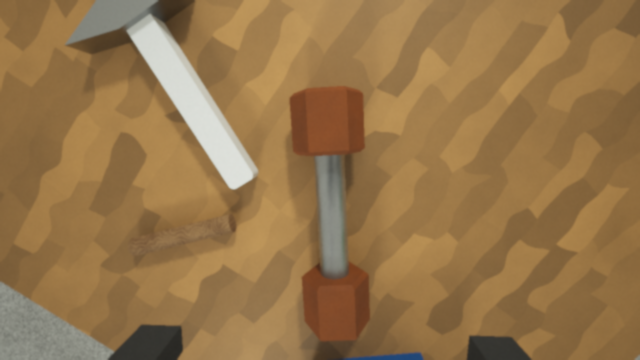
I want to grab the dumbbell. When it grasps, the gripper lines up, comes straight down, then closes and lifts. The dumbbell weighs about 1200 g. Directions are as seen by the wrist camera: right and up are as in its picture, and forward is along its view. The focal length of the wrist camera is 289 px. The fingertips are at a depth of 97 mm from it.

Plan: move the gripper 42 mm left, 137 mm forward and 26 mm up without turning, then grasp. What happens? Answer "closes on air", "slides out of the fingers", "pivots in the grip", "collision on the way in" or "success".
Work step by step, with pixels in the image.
Open fingertips: (211, 212) and (328, 215)
Their height above the table: 27 mm
Way in: a finger hits the dumbbell at (331, 214).
Answer: collision on the way in

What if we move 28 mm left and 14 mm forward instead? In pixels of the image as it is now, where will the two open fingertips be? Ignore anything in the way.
(128, 317) and (374, 325)

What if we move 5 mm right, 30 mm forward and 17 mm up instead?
(228, 260) and (443, 266)

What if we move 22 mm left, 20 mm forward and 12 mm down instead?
(152, 339) and (385, 347)
